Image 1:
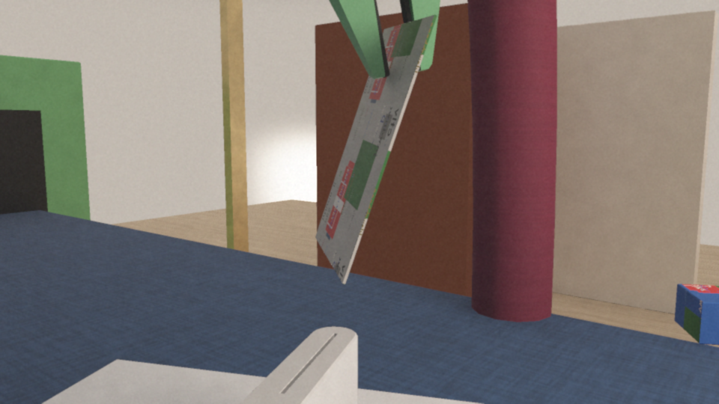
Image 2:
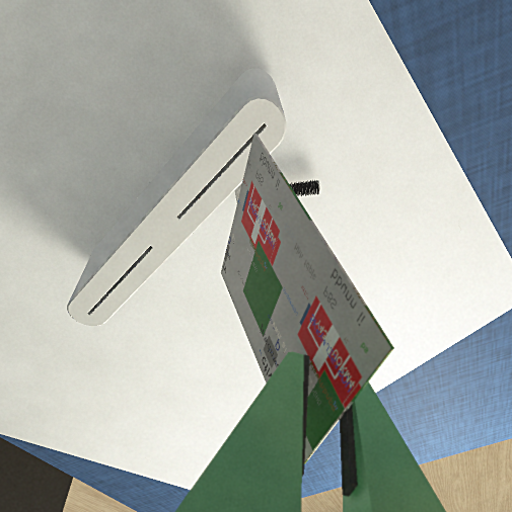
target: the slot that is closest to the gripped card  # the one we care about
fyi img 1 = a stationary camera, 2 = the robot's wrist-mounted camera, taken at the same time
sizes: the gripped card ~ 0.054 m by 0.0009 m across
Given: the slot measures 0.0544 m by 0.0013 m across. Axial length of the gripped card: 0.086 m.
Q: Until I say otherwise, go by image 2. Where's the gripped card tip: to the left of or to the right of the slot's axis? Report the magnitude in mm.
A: Right, 7 mm

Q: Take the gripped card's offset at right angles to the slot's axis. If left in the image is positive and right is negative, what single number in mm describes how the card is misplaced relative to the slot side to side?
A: -7 mm

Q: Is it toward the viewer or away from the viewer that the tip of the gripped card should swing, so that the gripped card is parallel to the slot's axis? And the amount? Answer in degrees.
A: Away, 7.6°

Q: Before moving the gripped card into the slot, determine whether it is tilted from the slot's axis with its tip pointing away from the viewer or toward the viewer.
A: Toward

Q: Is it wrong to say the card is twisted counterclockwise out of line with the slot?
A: No

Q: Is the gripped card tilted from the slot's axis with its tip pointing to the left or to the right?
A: Left

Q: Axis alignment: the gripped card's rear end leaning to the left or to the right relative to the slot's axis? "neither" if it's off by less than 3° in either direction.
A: Right

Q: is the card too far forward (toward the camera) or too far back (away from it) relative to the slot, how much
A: too far forward, 2 mm
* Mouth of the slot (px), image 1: (312, 359)
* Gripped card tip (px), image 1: (328, 258)
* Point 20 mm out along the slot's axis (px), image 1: (311, 305)
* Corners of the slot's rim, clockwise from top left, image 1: (333, 334), (336, 334), (285, 391), (281, 391)
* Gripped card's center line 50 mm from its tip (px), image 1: (373, 124)
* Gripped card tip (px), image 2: (236, 212)
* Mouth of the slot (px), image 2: (218, 174)
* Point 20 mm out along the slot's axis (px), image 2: (217, 195)
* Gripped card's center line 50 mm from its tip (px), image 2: (286, 314)
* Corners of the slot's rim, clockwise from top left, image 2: (262, 125), (264, 128), (180, 217), (178, 215)
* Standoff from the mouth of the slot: 36 mm
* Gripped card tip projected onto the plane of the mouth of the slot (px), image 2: (236, 172)
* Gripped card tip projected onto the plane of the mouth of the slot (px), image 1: (328, 354)

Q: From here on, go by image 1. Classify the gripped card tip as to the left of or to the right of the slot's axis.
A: Right
